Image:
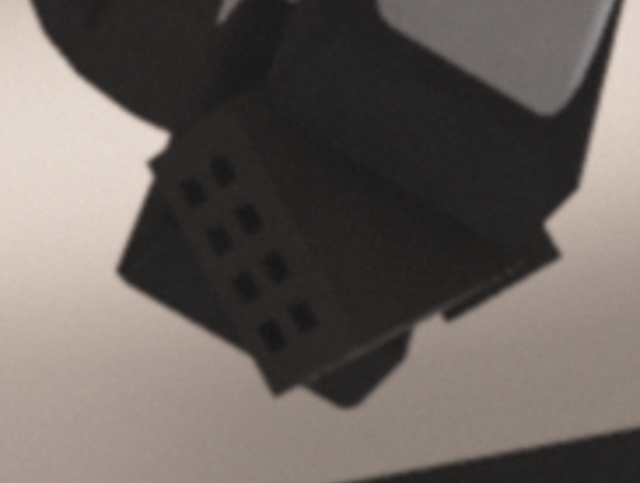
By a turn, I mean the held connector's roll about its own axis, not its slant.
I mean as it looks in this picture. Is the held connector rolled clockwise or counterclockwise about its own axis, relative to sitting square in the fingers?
clockwise
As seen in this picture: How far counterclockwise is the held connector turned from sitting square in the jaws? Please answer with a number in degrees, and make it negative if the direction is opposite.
-10
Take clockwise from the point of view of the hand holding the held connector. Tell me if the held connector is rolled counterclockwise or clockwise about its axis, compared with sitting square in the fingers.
counterclockwise
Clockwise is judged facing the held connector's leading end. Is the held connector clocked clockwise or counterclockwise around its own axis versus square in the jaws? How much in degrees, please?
clockwise, 10°
